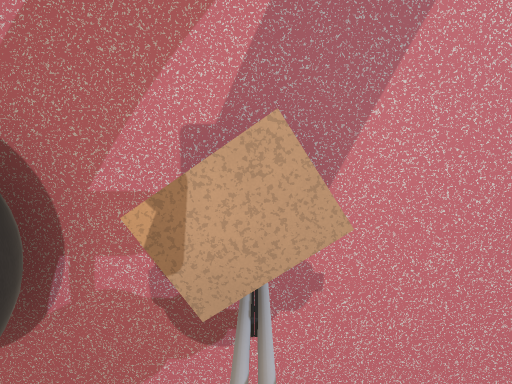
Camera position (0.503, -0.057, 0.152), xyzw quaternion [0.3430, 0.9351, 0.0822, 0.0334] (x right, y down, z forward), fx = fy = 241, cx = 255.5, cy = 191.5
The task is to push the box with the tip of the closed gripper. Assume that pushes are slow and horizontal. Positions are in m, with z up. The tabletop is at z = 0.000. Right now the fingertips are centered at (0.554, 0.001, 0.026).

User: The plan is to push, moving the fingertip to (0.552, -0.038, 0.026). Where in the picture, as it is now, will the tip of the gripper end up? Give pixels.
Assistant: (211, 234)

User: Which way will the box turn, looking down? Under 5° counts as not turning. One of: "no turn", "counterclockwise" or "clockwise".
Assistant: clockwise
